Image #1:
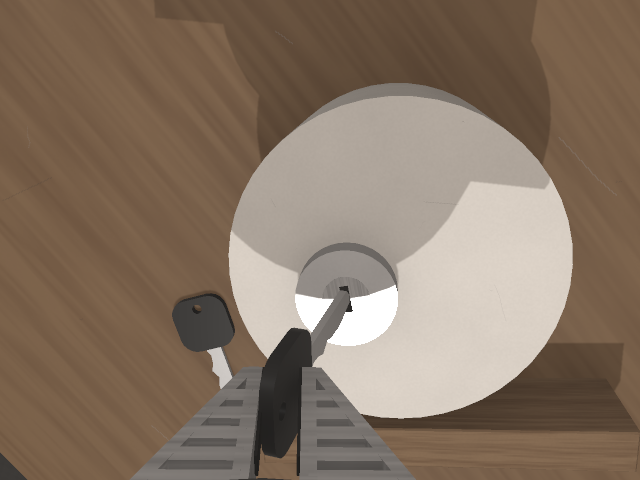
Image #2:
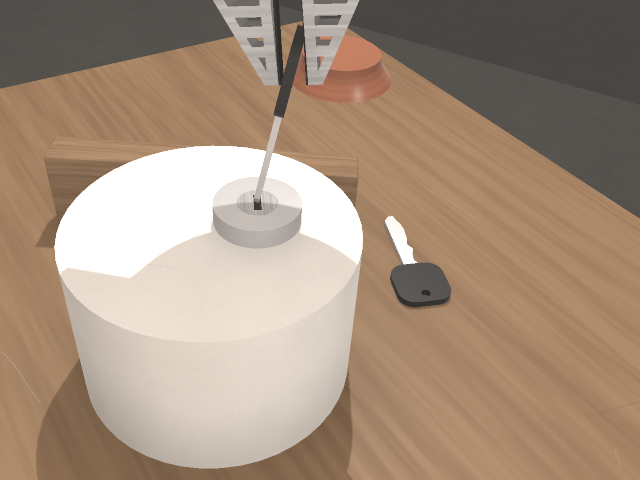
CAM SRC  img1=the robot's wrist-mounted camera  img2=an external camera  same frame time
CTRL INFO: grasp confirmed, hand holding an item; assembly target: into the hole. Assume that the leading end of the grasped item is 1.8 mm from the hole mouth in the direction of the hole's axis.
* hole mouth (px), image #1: [346, 299]
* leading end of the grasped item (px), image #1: [346, 298]
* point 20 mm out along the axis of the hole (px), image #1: [340, 330]
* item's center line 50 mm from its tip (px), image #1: [279, 403]
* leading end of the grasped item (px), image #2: [256, 200]
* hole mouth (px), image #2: [257, 202]
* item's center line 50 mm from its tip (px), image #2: [294, 56]
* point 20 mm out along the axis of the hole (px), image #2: [257, 150]
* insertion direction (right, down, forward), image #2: [-0.05, 0.76, 0.65]
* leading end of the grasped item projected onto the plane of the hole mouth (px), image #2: [256, 204]
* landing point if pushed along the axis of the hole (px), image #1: [346, 295]
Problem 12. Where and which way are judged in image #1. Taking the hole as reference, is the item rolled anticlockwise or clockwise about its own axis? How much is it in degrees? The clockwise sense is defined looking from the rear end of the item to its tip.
clockwise, 12°
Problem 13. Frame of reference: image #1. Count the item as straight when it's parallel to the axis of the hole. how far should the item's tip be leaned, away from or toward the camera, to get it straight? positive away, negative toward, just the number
+6°
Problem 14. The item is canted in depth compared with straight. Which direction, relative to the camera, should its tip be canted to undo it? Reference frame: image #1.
Away from the camera
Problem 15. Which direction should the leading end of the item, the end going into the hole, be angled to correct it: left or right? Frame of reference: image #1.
left
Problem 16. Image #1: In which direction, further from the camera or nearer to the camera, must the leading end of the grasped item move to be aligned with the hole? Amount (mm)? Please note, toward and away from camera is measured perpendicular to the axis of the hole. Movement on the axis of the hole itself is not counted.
further, 1 mm
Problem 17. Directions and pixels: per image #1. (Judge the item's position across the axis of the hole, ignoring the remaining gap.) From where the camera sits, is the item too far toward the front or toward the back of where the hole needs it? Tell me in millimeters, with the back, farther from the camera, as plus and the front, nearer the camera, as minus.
-1 mm
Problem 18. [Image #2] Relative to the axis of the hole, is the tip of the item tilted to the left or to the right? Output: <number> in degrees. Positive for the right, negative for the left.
-12
